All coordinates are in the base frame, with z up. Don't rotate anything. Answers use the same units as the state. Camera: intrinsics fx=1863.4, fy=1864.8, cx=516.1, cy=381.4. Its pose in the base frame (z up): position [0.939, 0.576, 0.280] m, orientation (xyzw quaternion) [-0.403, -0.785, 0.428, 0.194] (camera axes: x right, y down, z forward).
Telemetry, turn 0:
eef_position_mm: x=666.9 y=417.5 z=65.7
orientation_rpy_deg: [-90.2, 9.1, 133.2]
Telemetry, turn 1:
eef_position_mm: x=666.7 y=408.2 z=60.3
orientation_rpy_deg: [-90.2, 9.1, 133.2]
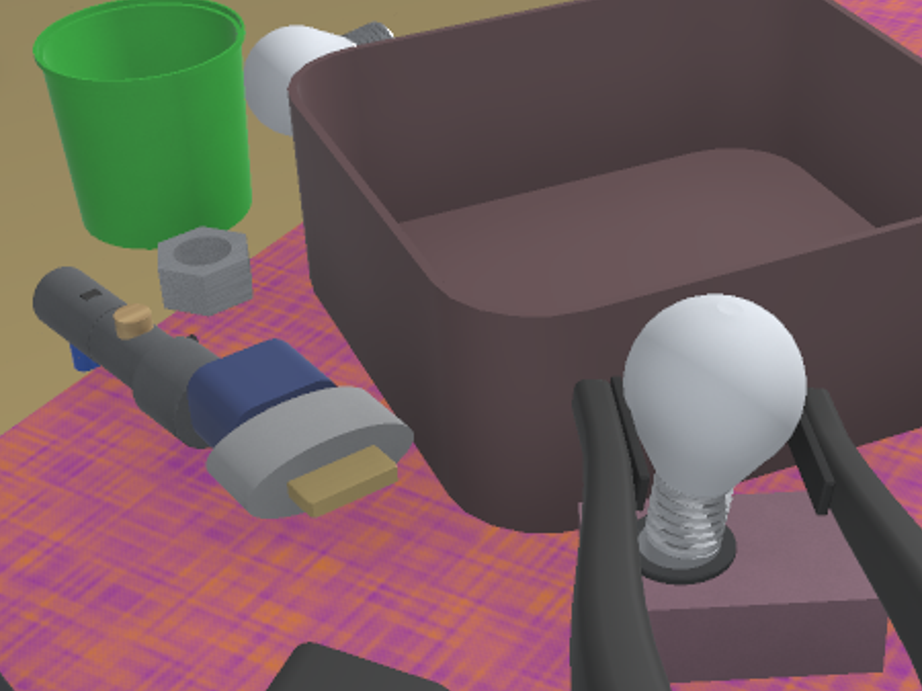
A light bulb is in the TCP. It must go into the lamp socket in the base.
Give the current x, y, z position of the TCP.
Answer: x=666.7 y=408.2 z=60.3
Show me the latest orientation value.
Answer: [-90.2, 9.1, 133.2]
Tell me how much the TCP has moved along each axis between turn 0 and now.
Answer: x=-0.2 y=-9.3 z=-5.4
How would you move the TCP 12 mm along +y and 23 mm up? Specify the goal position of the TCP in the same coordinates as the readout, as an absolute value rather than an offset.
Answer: x=666.7 y=420.2 z=83.3
